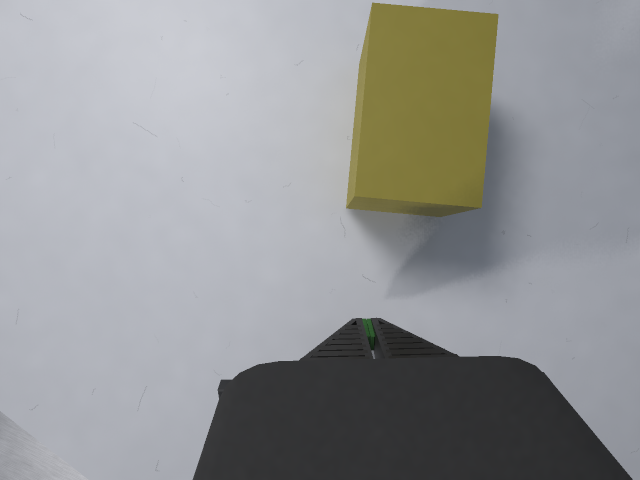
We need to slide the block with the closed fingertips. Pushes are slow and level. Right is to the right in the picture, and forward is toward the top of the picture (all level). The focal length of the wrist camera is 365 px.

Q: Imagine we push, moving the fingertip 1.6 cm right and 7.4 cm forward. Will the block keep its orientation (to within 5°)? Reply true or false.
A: true

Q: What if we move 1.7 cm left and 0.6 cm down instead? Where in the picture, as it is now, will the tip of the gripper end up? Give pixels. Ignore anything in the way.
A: (331, 322)

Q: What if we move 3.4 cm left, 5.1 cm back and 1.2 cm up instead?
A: (295, 441)
